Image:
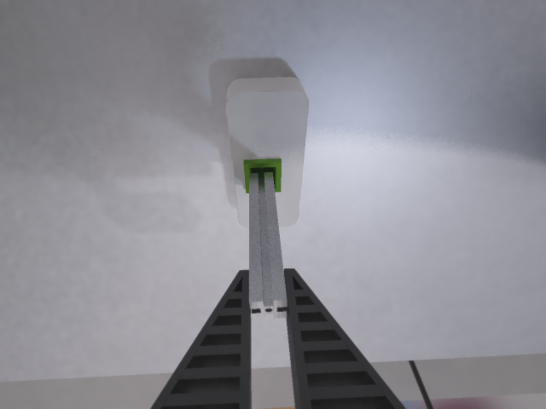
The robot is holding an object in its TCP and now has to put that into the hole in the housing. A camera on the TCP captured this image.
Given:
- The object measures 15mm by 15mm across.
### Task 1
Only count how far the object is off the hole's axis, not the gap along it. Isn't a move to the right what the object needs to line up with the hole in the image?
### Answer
Yes
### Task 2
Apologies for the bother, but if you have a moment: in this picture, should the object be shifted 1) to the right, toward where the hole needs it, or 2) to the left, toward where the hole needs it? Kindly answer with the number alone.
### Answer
1
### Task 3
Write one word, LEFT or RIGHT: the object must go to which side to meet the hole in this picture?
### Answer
RIGHT
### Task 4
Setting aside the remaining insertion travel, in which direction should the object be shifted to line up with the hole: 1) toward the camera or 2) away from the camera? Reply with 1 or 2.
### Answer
1
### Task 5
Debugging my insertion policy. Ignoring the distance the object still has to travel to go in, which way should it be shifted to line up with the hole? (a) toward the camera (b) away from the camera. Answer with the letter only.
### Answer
a
